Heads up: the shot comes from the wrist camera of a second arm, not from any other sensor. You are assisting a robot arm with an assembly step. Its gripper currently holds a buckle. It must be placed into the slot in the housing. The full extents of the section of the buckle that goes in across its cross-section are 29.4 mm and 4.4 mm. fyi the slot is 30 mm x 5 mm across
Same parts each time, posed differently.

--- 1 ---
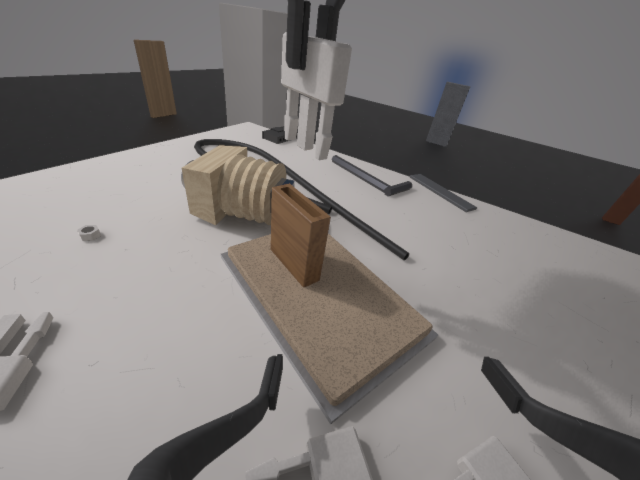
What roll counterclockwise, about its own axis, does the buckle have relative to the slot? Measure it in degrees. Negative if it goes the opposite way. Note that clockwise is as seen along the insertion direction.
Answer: 0

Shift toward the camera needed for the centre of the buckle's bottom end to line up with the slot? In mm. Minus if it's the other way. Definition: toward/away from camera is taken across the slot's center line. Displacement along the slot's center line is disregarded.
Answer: 0.0

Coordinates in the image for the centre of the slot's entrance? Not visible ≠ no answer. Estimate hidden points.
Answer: (299, 201)

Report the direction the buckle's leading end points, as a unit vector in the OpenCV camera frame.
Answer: [-0.12, 0.79, 0.60]

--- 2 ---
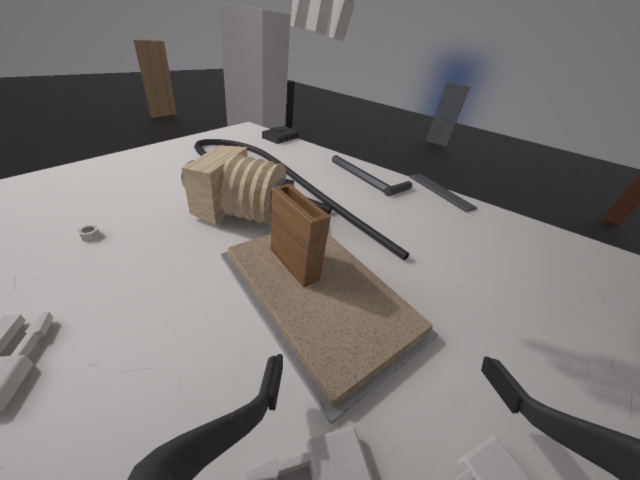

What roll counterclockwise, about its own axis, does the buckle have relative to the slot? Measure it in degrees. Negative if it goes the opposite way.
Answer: 0

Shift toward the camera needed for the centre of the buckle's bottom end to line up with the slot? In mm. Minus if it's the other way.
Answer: 0.1

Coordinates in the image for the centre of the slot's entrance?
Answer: (299, 201)

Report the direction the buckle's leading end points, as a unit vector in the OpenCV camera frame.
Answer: [-0.23, 0.79, 0.58]

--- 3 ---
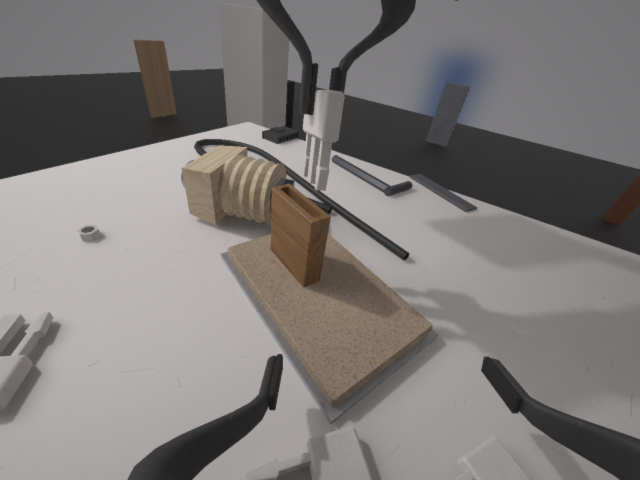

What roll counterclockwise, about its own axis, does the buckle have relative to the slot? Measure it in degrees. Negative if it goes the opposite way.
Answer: -21

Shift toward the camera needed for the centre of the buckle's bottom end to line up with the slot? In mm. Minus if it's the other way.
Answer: 3.4

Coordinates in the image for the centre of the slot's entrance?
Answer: (299, 201)

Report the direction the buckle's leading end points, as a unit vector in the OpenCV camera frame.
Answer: [-0.12, 0.90, 0.43]

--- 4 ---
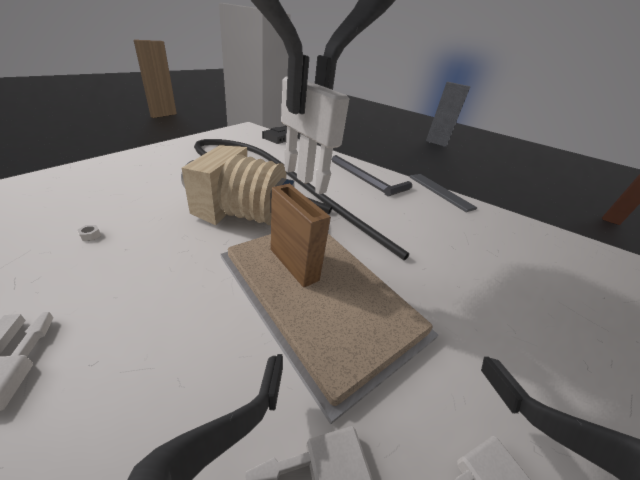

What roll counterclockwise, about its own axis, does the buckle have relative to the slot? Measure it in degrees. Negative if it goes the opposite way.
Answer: 3

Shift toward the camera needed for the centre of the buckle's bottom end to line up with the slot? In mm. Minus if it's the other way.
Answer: -1.6

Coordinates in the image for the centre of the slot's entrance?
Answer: (299, 201)

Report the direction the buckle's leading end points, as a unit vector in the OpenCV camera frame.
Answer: [-0.12, 0.79, 0.60]

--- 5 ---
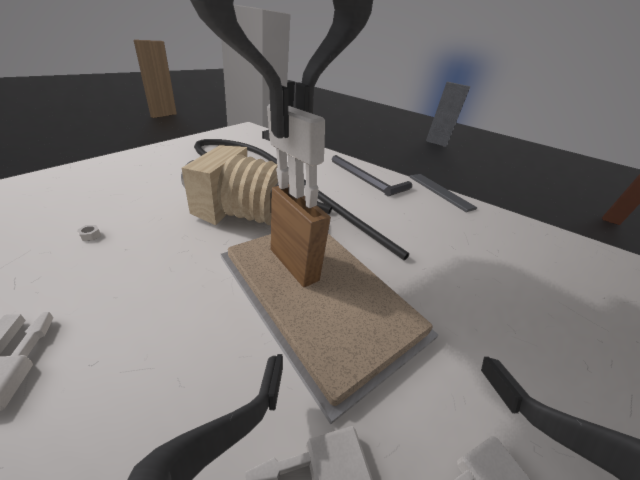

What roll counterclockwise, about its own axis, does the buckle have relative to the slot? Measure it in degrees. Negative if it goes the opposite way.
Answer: 2

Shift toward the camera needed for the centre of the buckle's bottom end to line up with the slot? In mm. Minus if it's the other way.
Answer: 2.7

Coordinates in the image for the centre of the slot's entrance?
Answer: (299, 201)

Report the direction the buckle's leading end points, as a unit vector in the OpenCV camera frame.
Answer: [-0.02, 0.80, 0.60]

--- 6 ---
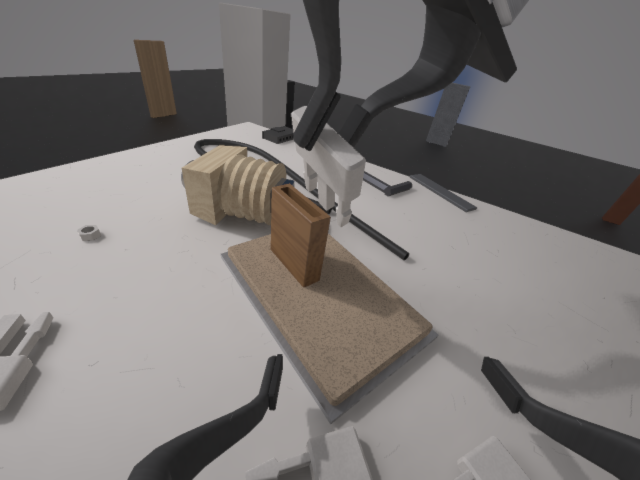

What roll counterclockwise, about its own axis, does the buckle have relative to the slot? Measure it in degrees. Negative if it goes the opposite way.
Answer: 0

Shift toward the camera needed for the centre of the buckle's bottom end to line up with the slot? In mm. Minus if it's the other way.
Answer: -10.7

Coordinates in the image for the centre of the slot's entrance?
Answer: (299, 201)

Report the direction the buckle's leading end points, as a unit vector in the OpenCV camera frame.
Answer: [0.02, 0.48, 0.88]
